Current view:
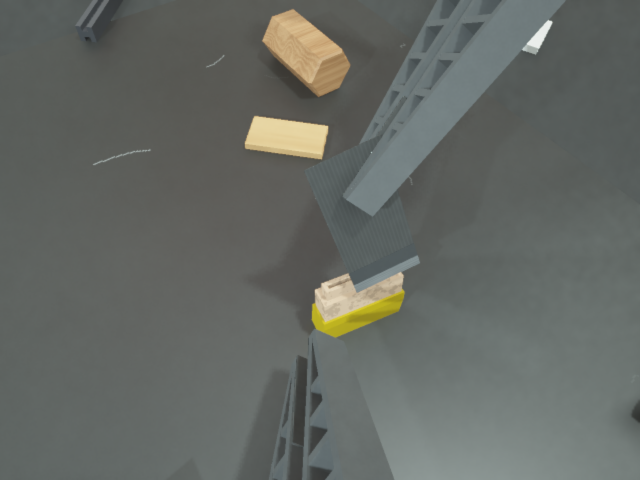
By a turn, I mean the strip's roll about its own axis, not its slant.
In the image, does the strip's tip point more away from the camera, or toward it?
away
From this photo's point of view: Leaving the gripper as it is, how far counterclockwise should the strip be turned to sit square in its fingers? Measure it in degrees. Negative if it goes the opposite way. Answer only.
4
